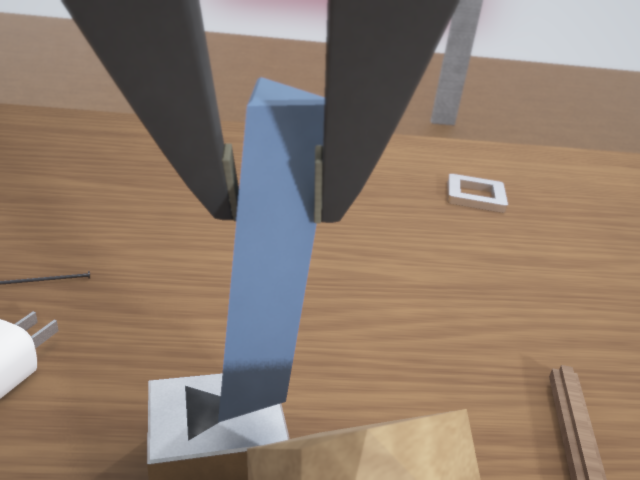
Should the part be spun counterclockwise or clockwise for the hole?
Counterclockwise
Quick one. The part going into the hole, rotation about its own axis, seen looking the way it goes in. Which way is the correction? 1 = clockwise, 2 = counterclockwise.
2
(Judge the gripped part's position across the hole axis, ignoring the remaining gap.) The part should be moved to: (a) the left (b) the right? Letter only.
a
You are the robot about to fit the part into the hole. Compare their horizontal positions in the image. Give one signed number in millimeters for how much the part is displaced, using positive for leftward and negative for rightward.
-13.1 mm
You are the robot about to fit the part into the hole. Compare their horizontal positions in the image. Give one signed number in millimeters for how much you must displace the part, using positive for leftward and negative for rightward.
+13.1 mm
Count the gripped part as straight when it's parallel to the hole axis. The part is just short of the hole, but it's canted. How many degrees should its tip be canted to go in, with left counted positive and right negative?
-3°
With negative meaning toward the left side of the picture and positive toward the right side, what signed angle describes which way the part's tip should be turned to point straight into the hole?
+3°
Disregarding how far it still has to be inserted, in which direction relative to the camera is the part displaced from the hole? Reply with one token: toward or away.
toward
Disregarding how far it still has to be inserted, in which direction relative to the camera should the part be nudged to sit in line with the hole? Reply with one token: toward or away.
away
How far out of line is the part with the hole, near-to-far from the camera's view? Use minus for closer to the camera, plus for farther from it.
-5.1 mm
